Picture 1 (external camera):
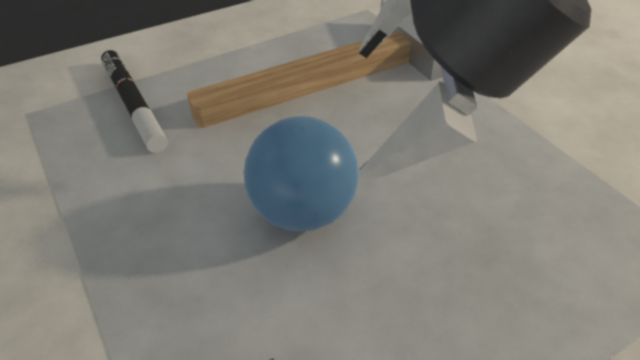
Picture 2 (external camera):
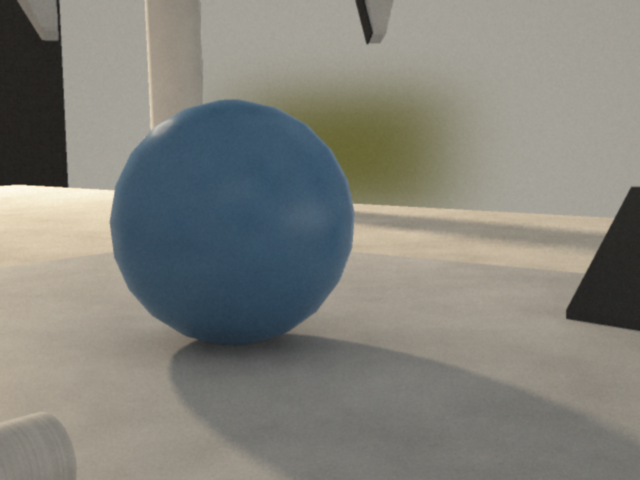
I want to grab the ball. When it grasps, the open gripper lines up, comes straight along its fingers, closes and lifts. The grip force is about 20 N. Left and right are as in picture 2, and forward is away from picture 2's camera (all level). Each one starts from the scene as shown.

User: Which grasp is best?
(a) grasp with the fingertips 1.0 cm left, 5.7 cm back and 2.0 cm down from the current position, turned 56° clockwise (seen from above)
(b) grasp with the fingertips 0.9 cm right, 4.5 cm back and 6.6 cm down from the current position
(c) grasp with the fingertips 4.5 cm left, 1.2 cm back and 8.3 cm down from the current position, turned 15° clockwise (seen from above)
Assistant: (b)

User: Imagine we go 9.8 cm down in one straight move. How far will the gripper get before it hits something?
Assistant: About 9.4 cm

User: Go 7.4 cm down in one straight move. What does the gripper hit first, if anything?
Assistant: Nothing

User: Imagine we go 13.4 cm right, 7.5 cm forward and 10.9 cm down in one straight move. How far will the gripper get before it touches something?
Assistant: About 16.2 cm
